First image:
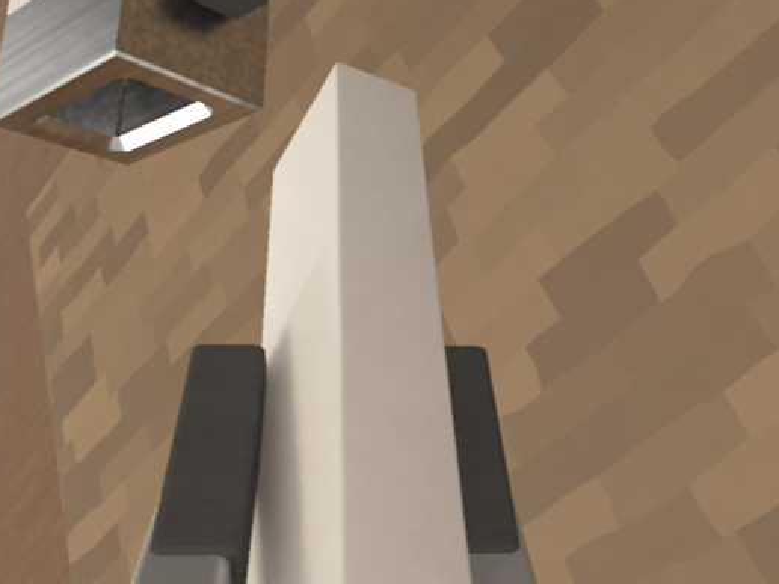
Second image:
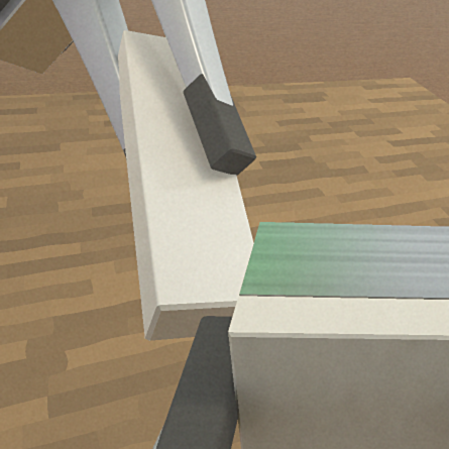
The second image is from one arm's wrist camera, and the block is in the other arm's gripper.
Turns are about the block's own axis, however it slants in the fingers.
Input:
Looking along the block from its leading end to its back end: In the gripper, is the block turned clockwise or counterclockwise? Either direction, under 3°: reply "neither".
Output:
counterclockwise
